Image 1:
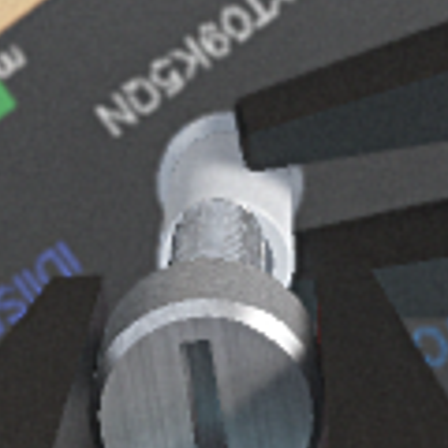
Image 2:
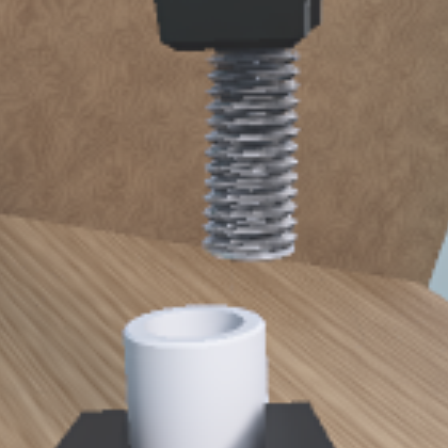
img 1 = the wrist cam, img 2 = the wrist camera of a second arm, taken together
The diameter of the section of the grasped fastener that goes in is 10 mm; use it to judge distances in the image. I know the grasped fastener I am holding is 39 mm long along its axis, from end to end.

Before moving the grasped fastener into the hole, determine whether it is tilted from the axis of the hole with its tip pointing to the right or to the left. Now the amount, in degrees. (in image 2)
Left, 4°
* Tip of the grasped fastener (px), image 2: [249, 250]
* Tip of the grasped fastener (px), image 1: [218, 241]
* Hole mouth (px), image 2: [194, 323]
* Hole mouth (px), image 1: [225, 263]
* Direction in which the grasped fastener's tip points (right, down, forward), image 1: [-0.03, -0.15, 0.99]
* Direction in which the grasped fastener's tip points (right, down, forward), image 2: [-0.02, 0.99, 0.12]
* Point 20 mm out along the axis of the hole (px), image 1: [219, 353]
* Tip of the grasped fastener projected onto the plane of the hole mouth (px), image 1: [220, 211]
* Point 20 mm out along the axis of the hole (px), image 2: [185, 137]
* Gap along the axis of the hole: 7.7 mm
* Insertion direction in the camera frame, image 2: [0.04, 0.99, 0.10]

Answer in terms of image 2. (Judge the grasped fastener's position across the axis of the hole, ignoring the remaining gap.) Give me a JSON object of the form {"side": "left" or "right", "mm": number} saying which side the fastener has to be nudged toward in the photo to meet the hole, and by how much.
{"side": "left", "mm": 6.2}

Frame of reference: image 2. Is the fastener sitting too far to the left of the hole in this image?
No
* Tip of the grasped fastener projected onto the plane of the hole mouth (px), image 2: [252, 321]
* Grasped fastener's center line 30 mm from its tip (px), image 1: [209, 367]
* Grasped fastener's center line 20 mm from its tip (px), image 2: [253, 62]
